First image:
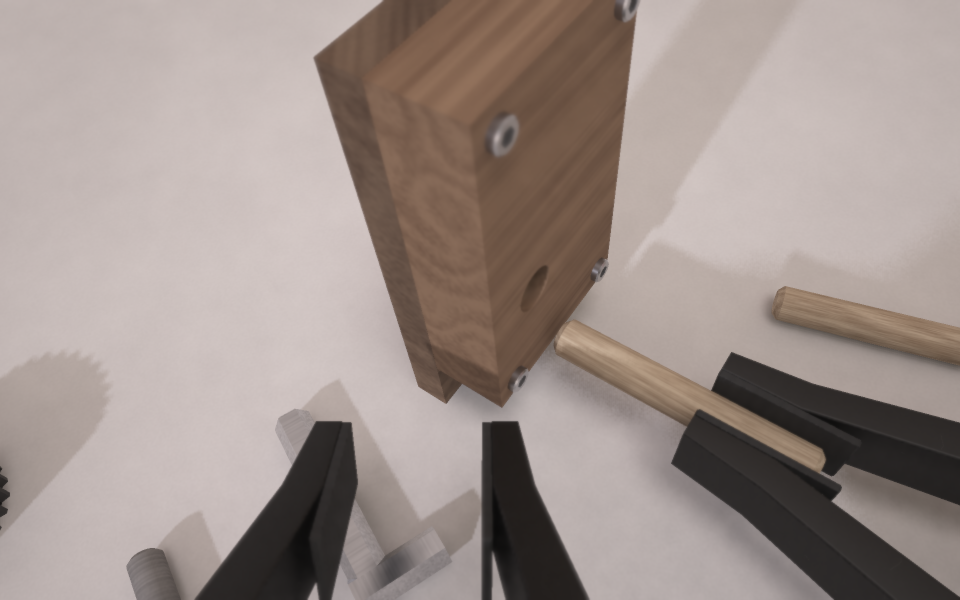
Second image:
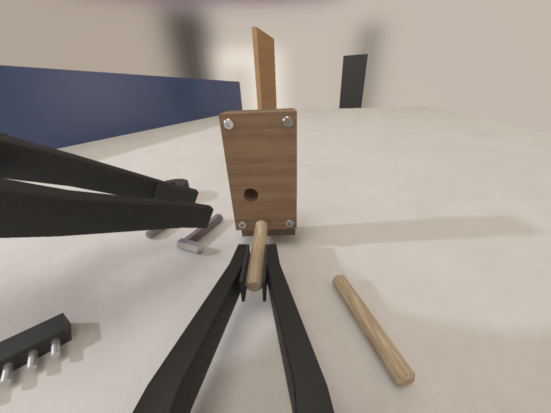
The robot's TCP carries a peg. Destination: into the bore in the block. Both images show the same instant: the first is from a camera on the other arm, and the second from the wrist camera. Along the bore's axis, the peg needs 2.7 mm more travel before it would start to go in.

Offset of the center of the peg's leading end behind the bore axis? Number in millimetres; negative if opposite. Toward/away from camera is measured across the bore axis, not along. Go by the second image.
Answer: 20.6
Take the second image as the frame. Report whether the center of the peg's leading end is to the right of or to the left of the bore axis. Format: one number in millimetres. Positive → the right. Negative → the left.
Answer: 11.2
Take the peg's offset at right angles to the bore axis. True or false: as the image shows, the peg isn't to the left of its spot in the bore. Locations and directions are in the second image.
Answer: True
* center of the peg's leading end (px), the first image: (561, 334)
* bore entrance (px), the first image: (535, 288)
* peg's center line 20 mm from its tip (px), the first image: (641, 377)
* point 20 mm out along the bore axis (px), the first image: (626, 336)
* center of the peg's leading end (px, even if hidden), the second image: (261, 224)
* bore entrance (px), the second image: (250, 195)
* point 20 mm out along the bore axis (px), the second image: (247, 208)
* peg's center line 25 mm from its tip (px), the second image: (258, 246)
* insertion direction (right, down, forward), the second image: [0.00, -0.46, 0.89]
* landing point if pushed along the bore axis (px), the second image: (261, 222)
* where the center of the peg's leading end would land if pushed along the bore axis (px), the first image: (550, 328)
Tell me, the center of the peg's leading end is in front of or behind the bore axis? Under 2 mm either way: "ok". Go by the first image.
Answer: behind
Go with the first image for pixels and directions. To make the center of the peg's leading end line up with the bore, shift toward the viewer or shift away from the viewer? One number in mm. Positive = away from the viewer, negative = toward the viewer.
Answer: -22.7
